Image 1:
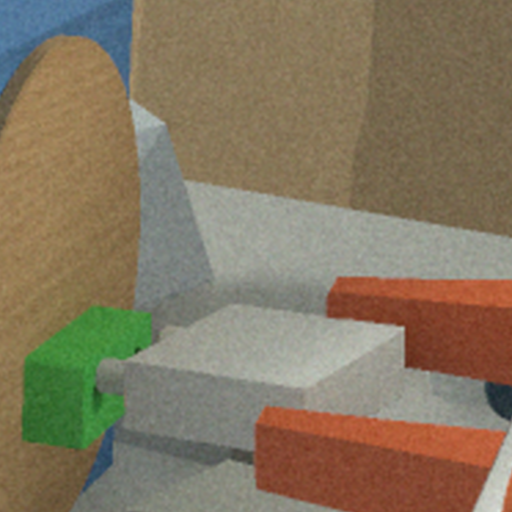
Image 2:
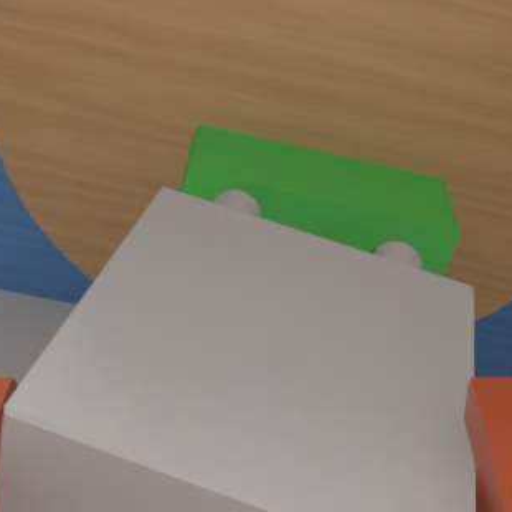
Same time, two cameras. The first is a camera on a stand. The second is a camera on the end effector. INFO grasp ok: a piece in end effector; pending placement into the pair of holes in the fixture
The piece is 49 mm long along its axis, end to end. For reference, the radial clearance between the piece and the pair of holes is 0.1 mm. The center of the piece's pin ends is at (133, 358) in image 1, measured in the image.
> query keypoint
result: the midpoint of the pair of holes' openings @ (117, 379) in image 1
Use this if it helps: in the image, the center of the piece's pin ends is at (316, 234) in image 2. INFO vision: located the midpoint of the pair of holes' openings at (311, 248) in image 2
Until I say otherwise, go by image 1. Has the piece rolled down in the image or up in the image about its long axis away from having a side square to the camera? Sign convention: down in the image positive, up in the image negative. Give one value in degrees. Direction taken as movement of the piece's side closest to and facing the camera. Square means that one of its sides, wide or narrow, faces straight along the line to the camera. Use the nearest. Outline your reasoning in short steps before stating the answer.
Across its tip, its midline runs from (133, 342) to (134, 373)
Square to the camera, that would run from (136, 341) to (131, 374)
So it's rolled about 21° down in the image
Answer: 21

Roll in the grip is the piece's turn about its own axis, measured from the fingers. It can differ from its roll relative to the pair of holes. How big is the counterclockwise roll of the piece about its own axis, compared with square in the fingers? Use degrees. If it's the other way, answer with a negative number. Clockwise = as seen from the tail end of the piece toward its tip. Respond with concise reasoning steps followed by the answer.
Across its tip, its midline runs from (133, 342) to (134, 373)
Square in the fingers, that would run from (131, 343) to (136, 372)
So it's rolled about 13° clockwise
Answer: -13

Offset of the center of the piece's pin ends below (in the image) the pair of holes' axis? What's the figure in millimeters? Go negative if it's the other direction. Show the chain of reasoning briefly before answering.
Tip at (133, 358), pair of holes at (117, 379)
Gap along the axis ≈ 3.4 mm
Pushed straight in, it lands at (117, 355)
Its miss has a component of 23.9 px up in the image
Scale that way ≈ 5.03 px/mm
Offset = 23.9 / 5.03 = 4.8 mm
Answer: -4.8

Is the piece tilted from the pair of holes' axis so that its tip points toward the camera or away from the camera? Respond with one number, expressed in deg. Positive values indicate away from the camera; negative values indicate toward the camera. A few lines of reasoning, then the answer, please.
If it were straight, the piece would be seen about 73° from end-on
It's seen about 59° from end-on
Its tail end leans 73 - 59 = 14° toward the camera, so its tip points away from the camera
Answer: 14

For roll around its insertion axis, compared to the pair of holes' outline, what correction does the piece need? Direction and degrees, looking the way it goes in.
Clockwise 2°

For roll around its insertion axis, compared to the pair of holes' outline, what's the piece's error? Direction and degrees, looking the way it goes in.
Counterclockwise 2°

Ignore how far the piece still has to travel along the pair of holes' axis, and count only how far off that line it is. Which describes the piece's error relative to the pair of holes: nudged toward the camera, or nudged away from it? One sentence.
It's nudged toward the camera.

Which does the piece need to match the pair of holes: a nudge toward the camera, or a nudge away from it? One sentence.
It needs a nudge away from the camera.
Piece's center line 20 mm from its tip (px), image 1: (221, 371)
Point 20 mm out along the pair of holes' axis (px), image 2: (314, 355)
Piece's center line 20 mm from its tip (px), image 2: (286, 327)
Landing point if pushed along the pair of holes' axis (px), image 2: (315, 219)
